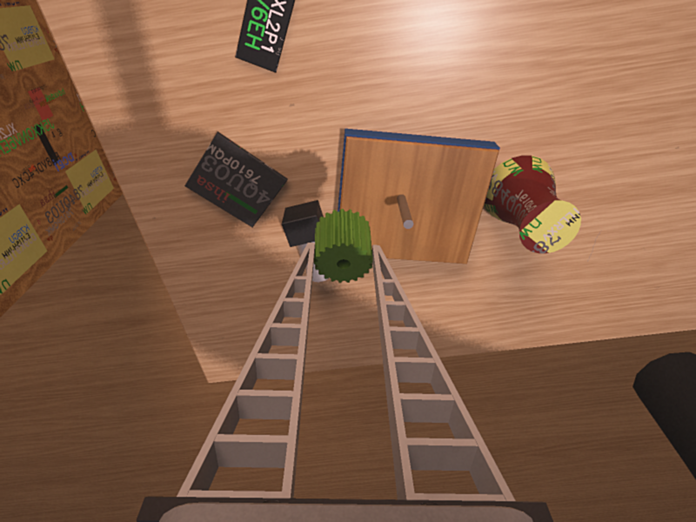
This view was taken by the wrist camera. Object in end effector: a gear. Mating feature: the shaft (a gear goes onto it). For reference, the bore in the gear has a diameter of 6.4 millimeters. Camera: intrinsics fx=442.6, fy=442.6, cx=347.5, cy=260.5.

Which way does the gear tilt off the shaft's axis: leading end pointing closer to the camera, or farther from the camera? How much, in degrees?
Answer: closer, 14°
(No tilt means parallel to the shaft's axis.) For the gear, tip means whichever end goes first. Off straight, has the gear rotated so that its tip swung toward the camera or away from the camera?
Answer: Toward the camera
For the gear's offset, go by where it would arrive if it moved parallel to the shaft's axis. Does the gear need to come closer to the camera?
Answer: No.
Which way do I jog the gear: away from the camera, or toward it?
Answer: away
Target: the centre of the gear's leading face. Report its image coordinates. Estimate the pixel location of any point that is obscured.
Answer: [342, 229]
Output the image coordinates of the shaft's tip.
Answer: [408, 224]
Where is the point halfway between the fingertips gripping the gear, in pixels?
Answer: [343, 249]
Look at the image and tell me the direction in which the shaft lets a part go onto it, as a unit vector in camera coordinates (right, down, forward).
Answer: [-0.02, -0.54, 0.84]
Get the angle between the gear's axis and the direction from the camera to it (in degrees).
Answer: 43°
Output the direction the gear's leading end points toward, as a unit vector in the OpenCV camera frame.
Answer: [-0.02, -0.73, 0.68]
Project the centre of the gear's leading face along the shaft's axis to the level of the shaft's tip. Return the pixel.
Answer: [342, 199]
